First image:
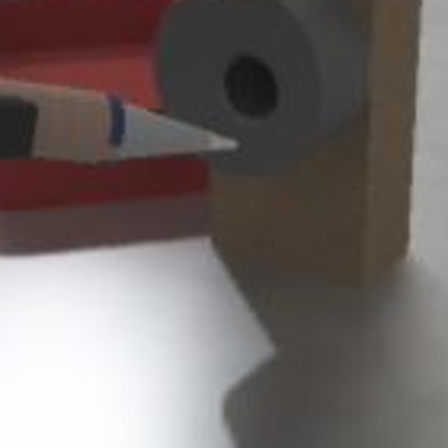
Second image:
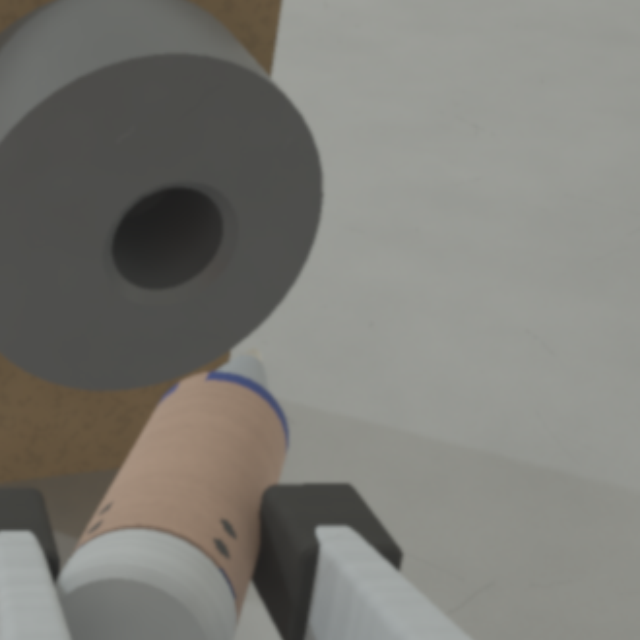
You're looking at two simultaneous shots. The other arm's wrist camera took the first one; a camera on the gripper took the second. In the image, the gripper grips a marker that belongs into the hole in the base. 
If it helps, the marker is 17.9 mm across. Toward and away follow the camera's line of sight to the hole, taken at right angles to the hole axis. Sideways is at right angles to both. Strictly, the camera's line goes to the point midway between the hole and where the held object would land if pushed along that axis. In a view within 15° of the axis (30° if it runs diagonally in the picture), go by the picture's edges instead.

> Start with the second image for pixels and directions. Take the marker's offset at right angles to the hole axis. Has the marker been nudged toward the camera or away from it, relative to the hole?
Away from it
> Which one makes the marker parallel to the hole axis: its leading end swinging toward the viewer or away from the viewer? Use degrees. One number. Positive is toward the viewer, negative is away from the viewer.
29
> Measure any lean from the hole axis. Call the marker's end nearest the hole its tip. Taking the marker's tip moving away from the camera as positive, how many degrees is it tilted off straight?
29°
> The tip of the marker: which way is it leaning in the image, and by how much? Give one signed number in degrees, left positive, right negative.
-15°
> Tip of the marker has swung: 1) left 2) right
2
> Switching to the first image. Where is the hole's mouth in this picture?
[246, 89]
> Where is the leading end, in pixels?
[235, 144]
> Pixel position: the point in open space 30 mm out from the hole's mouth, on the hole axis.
[183, 116]
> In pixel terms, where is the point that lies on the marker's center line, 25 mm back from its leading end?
[153, 134]
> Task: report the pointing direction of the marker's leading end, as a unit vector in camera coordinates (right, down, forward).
[0.87, 0.10, 0.49]
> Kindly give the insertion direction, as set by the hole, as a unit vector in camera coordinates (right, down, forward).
[0.58, -0.29, 0.76]
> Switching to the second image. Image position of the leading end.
[254, 353]
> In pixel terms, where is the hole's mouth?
[170, 245]
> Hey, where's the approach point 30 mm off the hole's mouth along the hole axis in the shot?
[231, 347]
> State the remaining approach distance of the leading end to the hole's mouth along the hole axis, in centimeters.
1.9 cm
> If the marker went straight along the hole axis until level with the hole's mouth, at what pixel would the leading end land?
[216, 292]
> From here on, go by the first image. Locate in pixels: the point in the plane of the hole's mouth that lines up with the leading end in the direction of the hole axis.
[272, 126]
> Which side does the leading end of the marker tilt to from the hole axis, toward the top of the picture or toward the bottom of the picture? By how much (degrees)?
28° down
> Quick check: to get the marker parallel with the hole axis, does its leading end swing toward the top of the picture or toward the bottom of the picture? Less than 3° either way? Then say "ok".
Up
